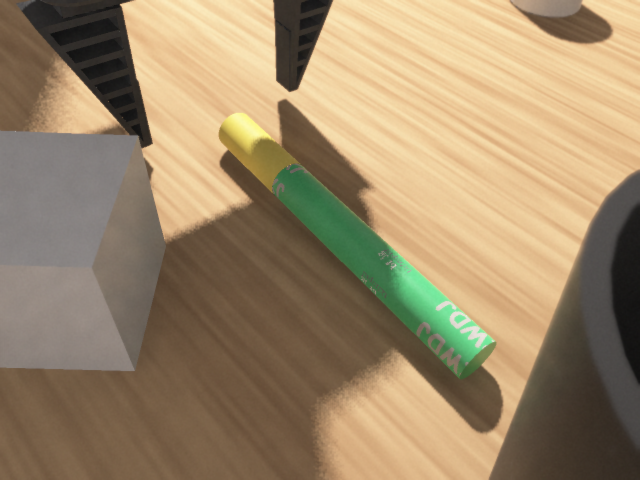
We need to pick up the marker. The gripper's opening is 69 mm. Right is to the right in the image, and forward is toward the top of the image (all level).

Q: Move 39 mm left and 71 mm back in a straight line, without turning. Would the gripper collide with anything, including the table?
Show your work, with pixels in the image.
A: Path of the gripper's tip: (218, 110) to (88, 222)
Height above the table: 7 mm to 7 mm
After 31 mm, a finger hits the marker at (252, 125).
Answer: Yes.
